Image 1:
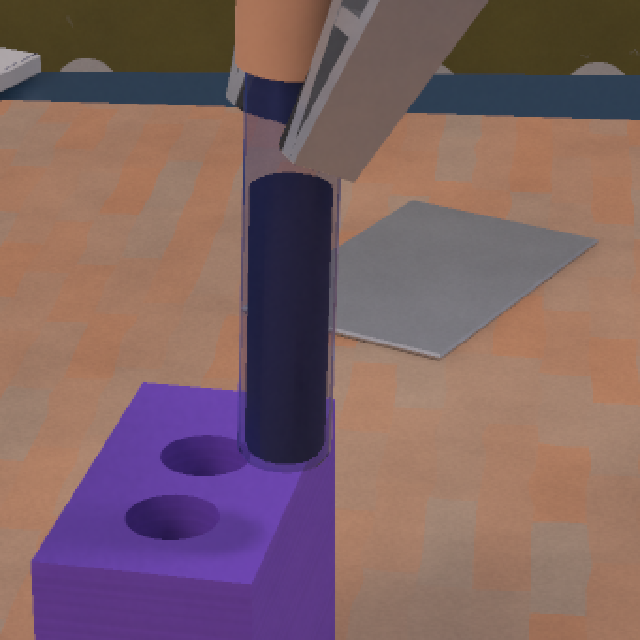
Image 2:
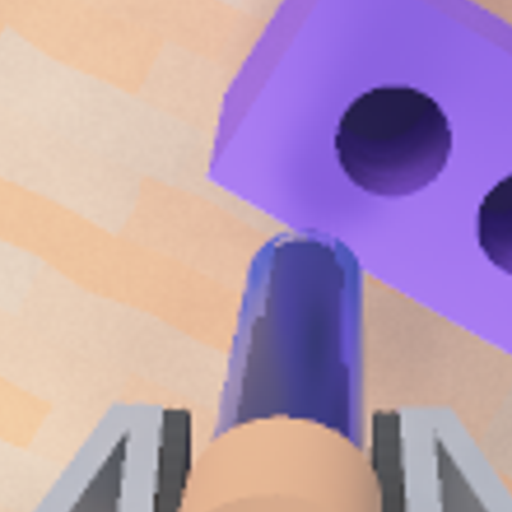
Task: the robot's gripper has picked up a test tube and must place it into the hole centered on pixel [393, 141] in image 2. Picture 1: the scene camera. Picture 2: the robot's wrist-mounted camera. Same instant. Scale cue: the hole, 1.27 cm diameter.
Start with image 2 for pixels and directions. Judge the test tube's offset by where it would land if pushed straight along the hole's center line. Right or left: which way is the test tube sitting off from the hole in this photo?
left
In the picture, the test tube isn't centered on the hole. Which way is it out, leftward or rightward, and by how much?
Leftward, 9.8 mm
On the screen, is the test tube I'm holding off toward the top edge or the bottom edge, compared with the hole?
bottom
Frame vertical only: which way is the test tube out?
Toward the bottom
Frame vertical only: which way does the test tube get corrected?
Toward the top
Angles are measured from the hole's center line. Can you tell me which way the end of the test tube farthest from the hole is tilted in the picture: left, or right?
Left
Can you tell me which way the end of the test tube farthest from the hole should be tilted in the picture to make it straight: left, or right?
Right
